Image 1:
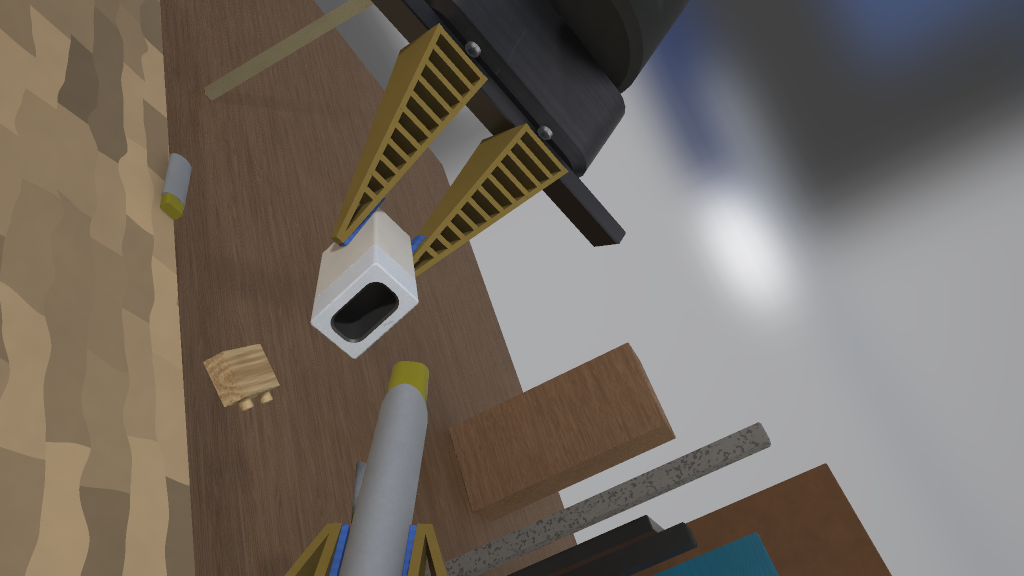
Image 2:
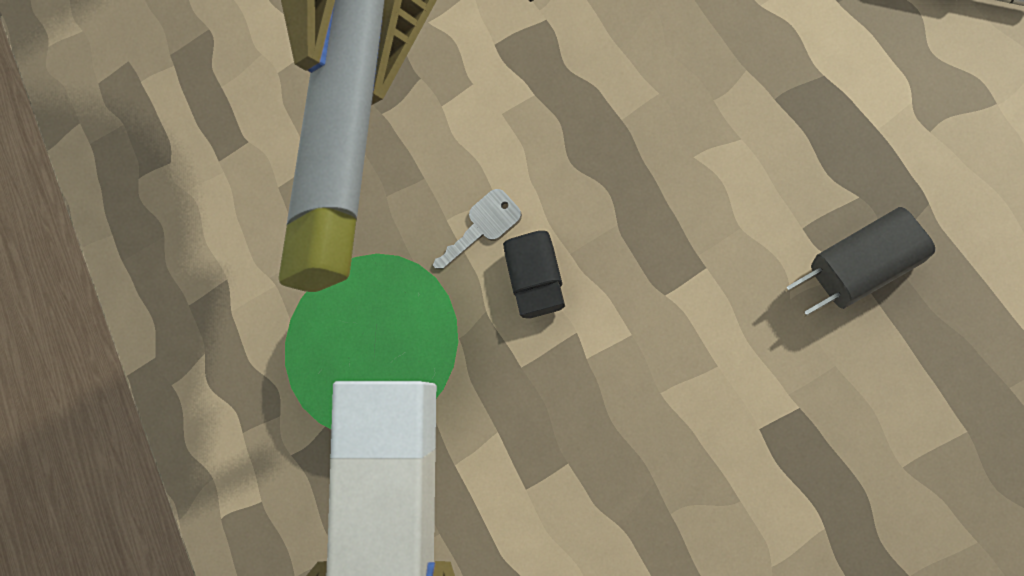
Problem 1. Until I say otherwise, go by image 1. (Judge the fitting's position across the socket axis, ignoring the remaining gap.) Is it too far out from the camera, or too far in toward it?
Too far out from the camera, 10.6 mm.

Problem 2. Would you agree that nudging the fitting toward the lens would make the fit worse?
No

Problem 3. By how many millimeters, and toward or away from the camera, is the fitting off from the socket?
10.6 mm away from the camera.

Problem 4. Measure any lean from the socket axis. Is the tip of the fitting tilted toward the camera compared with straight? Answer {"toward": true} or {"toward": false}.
{"toward": true}

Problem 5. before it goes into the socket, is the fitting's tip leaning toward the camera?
yes

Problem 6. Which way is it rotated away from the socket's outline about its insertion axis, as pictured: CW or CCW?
CCW

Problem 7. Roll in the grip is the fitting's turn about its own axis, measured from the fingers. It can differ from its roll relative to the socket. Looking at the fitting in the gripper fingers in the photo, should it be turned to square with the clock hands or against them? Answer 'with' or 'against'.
against

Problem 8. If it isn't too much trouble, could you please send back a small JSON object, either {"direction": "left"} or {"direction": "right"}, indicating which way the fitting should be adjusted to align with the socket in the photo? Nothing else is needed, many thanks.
{"direction": "left"}

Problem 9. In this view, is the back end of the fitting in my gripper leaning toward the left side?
Yes
